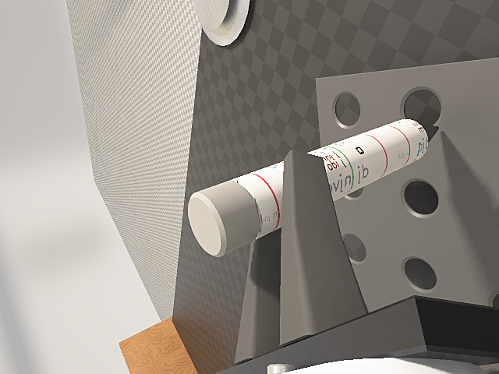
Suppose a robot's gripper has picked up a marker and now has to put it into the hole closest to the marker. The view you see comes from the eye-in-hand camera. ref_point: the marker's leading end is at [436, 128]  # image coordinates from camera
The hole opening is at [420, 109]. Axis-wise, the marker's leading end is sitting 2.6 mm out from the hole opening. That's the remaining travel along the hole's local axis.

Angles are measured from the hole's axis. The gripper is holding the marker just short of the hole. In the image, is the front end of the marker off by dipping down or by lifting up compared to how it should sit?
up
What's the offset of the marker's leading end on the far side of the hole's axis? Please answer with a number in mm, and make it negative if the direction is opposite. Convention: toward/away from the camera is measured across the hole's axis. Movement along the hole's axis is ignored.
-6.6
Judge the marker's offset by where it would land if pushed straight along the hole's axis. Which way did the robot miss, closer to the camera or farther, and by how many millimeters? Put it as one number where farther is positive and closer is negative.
-6.6 mm
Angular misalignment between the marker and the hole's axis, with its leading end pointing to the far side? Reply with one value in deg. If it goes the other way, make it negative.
3
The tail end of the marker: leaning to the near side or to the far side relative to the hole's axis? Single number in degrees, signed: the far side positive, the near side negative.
-3
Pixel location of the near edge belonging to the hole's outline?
[439, 103]
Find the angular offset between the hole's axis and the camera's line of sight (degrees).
31
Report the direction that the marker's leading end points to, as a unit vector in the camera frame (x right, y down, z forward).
[0.78, -0.30, 0.55]
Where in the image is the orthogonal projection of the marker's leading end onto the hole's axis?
[417, 110]
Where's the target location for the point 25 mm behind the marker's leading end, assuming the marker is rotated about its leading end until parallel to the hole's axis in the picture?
[404, 139]
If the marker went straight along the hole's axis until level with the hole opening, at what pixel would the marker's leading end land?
[440, 126]
